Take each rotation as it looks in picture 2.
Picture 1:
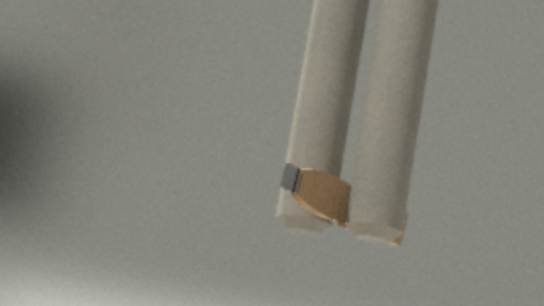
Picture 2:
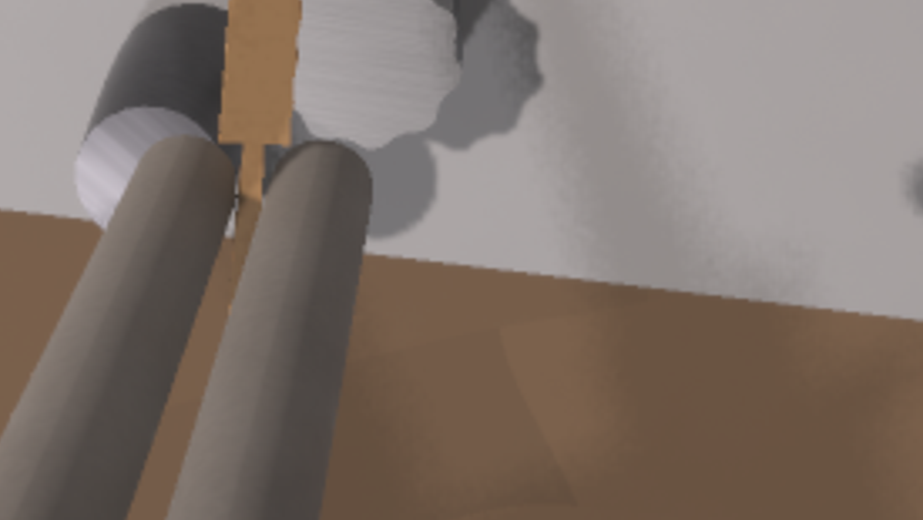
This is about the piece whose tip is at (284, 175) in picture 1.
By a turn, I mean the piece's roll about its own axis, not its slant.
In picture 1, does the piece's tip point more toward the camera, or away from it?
Toward
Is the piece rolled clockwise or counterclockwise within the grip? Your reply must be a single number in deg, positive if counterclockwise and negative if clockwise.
+6.5
